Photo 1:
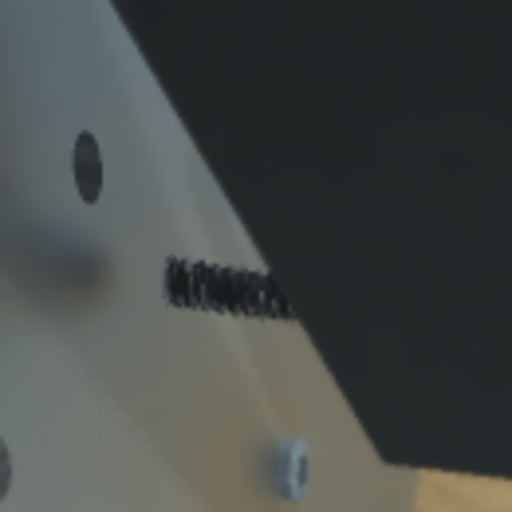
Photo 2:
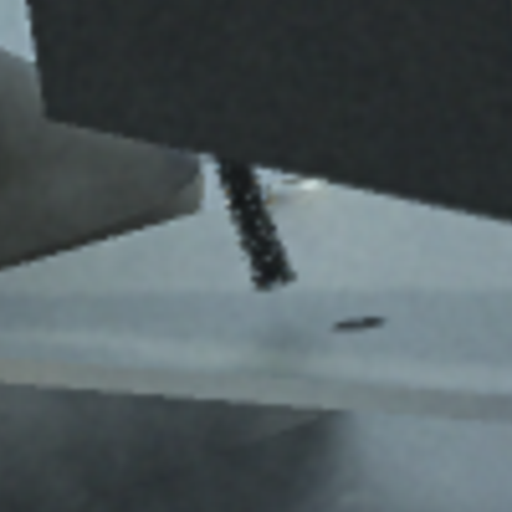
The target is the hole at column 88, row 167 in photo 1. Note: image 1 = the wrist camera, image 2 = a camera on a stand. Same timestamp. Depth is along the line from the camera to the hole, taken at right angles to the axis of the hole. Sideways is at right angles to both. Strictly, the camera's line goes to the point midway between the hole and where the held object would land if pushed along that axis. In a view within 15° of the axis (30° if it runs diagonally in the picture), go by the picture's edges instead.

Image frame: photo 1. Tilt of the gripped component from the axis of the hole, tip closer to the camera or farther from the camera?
closer
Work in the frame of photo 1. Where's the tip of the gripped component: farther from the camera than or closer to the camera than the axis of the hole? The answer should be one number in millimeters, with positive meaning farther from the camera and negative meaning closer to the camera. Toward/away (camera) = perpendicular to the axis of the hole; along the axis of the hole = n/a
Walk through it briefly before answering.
Photo 1: tip at (167, 280), hole at (88, 167)
Photo 2: tip at (276, 286), hole at (357, 324)
Let g be the gap along the axis, d the offset away from photo 1's camera, and s the offset downward in photo 1
s ≈ 5.3 mm
In photo 1 it looks 4.1 mm out along the axis: 0.91 g + 0.41 d - 0.01 s = 4.1
In photo 2 it looks -4.9 mm across the axis (right is positive): -1.0 d + 0.08 s = -4.9
Solving: g = 2.2 mm, d = 5.3 mm
Final answer: 5.3
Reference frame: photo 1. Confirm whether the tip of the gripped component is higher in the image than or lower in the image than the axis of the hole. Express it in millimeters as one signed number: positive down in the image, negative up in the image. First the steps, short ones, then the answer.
Tip at (167, 280), hole at (88, 167)
Gap along the axis ≈ 2.1 mm
Pushed straight in, it lands at (132, 276)
Its miss has a component of 103.9 px down in the image
Scale that way ≈ 19.62 px/mm
Offset = 103.9 / 19.62 = 5.3 mm
Final answer: 5.3
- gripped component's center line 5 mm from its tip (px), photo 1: (254, 294)
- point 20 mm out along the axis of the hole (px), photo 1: (450, 210)
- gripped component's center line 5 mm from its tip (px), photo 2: (250, 213)
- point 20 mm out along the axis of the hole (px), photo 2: (314, 15)
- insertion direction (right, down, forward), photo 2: [0.11, 0.95, 0.28]
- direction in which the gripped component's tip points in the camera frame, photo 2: [0.31, 0.92, 0.24]
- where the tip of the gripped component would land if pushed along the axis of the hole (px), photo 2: (281, 317)
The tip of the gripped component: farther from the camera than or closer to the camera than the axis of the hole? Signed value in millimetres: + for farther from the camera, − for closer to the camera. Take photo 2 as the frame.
5.7
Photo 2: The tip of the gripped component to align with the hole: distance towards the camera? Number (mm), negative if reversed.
5.7
